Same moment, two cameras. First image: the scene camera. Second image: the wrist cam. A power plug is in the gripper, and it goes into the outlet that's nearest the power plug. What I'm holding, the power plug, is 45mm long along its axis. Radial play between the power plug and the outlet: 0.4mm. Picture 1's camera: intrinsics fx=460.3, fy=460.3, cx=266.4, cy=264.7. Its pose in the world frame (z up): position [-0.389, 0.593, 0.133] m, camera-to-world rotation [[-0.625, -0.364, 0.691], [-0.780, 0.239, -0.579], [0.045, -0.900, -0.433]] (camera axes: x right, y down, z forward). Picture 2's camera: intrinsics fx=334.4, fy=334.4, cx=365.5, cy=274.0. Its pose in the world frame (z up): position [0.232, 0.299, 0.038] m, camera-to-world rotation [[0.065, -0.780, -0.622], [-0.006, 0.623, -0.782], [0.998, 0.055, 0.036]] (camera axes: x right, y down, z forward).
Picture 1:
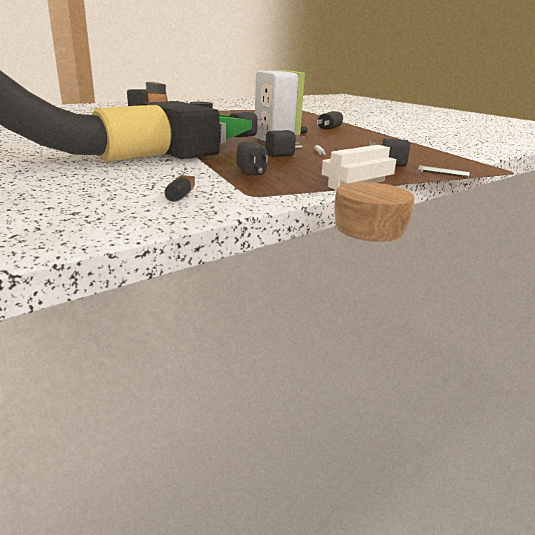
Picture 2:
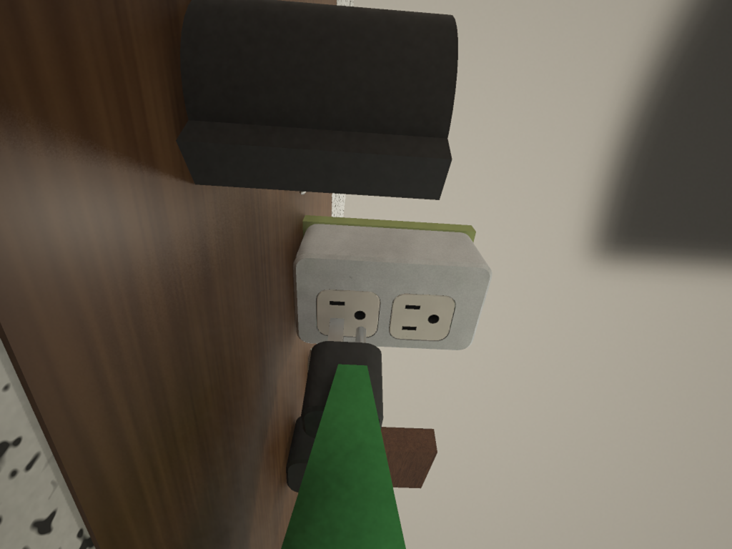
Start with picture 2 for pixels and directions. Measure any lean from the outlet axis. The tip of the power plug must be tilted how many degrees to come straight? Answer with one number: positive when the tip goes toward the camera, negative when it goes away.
-11.3°

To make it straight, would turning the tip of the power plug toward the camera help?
No

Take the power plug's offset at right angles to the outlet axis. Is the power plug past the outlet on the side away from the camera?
Yes

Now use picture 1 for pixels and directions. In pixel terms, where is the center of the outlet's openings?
(264, 123)

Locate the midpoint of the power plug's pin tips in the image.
(261, 122)

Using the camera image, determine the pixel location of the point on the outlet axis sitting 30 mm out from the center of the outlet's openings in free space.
(245, 123)

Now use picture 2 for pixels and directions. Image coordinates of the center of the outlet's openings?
(347, 314)

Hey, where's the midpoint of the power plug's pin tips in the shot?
(348, 328)

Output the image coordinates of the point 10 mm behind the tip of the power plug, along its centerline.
(347, 346)

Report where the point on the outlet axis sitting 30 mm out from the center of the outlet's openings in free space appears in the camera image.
(344, 360)

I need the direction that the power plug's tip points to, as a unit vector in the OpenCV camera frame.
[0.01, -0.66, 0.75]

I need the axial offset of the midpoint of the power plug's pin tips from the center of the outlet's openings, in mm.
7.3 mm

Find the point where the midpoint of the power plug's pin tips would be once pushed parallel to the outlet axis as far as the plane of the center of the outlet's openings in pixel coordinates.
(349, 318)

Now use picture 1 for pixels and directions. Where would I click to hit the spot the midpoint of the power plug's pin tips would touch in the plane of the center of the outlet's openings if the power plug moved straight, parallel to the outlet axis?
(265, 122)
